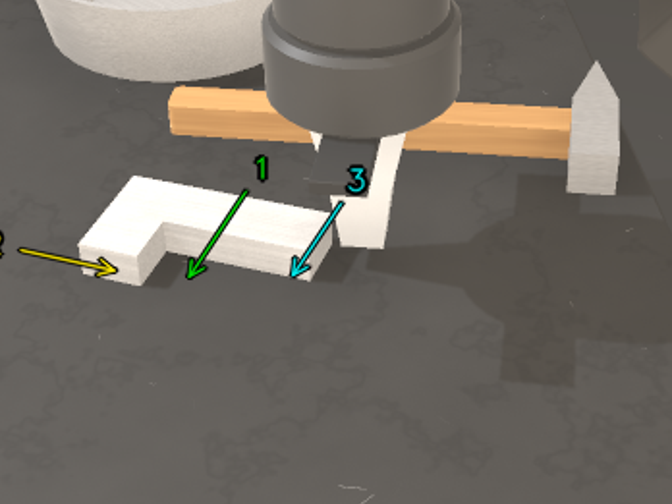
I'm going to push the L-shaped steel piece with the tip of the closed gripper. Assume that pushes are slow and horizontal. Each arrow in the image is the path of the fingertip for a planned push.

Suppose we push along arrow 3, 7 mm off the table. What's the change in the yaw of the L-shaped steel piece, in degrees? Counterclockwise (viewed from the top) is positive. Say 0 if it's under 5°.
-35
